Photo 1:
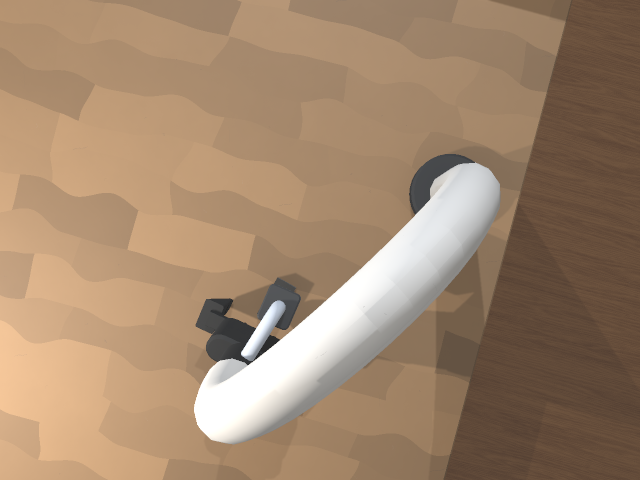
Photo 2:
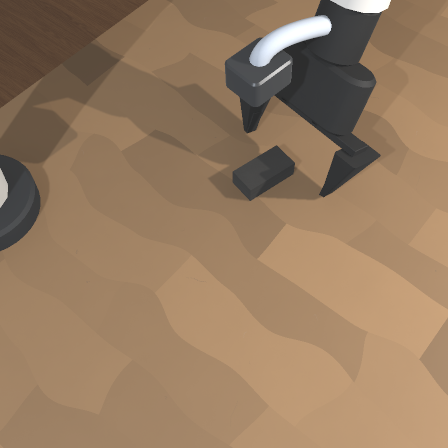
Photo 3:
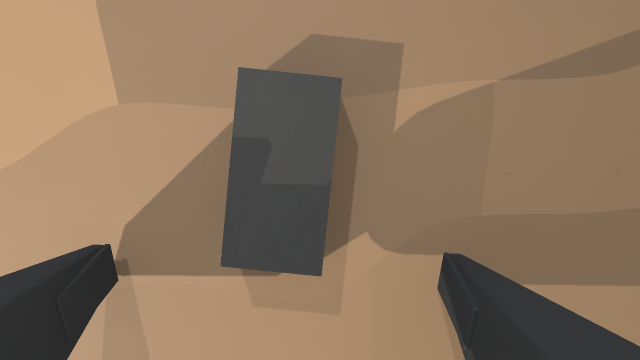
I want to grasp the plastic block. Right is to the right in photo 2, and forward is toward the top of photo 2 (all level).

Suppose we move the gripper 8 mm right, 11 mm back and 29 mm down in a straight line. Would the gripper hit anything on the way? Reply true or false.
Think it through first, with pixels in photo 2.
Path of the gripper's tip: [286, 161] to [292, 191]
Height above the table: 3 mm to -26 mm
After 1 mm, a finger hits the table at [327, 192].
Answer: true
